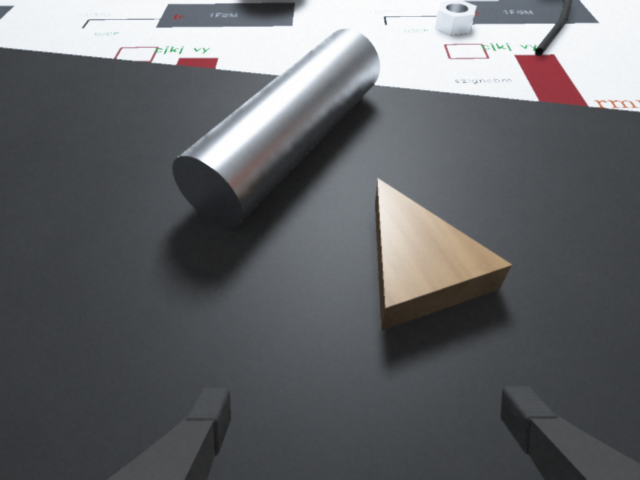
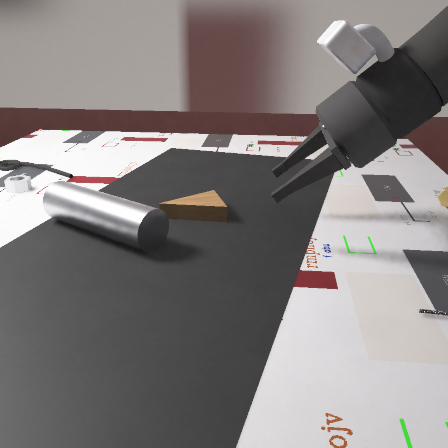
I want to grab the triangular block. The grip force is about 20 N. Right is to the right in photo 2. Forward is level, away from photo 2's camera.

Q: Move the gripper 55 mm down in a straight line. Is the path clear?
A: No.
